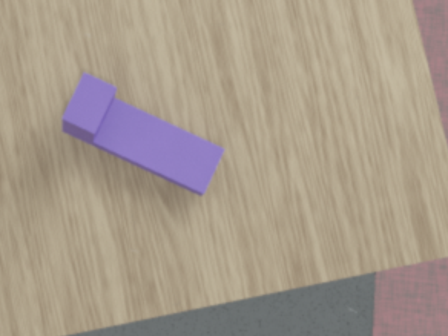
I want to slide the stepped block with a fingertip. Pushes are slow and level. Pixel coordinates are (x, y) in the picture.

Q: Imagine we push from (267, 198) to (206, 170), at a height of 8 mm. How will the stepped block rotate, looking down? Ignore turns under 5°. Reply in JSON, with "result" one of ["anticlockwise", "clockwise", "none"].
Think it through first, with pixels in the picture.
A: In the picture, it goes mostly left.
The center of mass is at (125, 129).
The push's line passes through the center of mass.
Pushing left, through the center of mass, slides it with almost no turn.
Answer: {"result": "none"}
